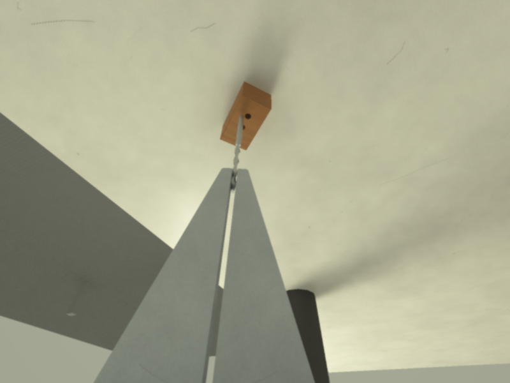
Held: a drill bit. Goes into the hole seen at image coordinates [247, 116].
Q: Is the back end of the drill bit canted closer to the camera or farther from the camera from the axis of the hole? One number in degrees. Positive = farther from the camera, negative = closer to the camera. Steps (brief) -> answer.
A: If it were straight, the drill bit would be seen about 30° from end-on
It's seen about 34° from end-on
Its back end leans 34 - 30 = 4° farther from the camera, so its leading end points closer to the camera
Answer: 4

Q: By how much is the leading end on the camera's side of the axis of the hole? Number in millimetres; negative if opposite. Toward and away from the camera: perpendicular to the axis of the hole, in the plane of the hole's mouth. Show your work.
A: Leading end at (241, 116), hole at (247, 116)
Gap along the axis ≈ 2.2 mm
Pushed straight in, it lands at (241, 114)
Its miss has a component of 1.0 px closer to the camera
Scale that way ≈ 1.46 px/mm
Offset = 1.0 / 1.46 = 0.7 mm
Answer: 0.7

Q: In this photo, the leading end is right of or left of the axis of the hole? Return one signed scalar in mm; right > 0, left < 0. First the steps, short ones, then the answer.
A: Leading end at (241, 116), hole at (247, 116)
Gap along the axis ≈ 2.2 mm
Pushed straight in, it lands at (241, 114)
Its miss has a component of 6.3 px left
Scale that way ≈ 1.63 px/mm
Offset = 6.3 / 1.63 = 3.9 mm
Answer: -3.9
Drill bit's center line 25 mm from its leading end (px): (238, 142)
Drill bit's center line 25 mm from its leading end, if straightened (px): (238, 140)
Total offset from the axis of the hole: 3.9 mm
